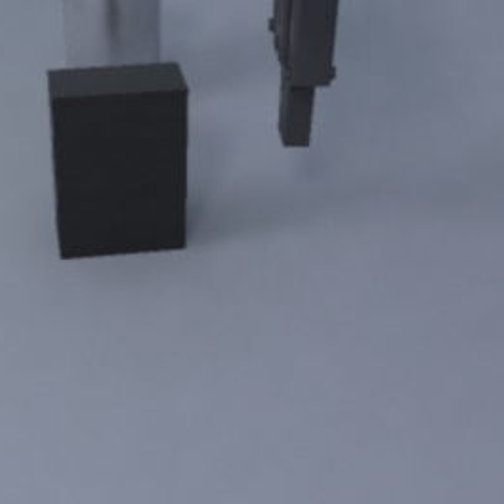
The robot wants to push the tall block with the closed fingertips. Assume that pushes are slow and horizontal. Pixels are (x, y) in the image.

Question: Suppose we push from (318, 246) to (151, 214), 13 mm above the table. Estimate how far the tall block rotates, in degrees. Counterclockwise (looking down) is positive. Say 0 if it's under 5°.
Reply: 0
